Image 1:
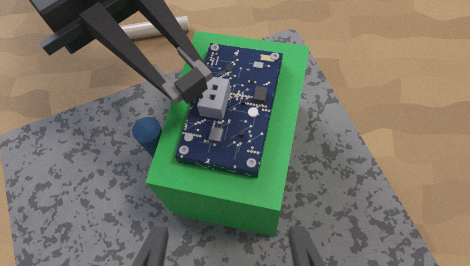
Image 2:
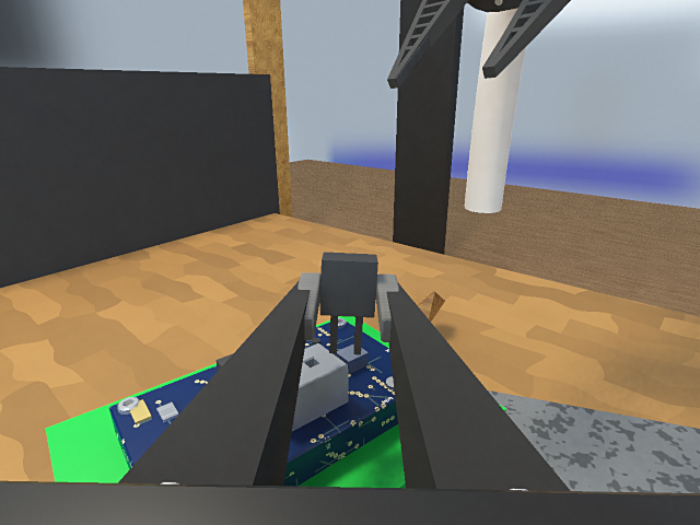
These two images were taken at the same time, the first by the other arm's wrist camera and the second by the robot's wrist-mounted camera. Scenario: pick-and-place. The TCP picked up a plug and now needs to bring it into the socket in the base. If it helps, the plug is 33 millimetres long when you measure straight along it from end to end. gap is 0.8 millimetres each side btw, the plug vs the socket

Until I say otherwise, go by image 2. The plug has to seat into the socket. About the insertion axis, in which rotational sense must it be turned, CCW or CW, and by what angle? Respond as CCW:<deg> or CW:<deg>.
CCW:38
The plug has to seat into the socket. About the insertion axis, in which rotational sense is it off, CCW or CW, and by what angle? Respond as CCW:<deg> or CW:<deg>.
CW:38
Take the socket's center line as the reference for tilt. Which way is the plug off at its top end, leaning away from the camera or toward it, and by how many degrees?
Away from the camera, 6°
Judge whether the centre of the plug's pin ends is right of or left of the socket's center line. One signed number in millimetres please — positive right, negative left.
14.4
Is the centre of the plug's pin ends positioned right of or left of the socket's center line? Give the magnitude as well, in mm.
14.4 mm right
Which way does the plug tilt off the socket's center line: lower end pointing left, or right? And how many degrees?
4° left
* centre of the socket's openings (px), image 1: (213, 92)
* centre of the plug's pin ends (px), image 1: (196, 100)
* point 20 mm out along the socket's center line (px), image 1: (209, 76)
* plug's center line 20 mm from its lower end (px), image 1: (192, 88)
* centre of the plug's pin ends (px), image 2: (345, 352)
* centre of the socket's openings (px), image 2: (301, 366)
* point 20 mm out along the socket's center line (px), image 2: (298, 313)
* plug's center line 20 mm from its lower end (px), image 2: (348, 295)
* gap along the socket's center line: 5.0 mm
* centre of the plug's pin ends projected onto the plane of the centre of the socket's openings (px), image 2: (345, 365)
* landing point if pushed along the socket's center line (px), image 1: (197, 104)
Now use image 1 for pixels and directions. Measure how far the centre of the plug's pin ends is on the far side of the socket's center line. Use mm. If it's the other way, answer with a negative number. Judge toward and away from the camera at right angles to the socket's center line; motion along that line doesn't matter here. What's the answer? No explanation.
-6.5
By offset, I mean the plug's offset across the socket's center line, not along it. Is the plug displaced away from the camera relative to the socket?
No
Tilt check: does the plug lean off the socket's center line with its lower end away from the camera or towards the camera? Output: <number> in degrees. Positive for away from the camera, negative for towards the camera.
7
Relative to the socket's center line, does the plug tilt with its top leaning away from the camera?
no
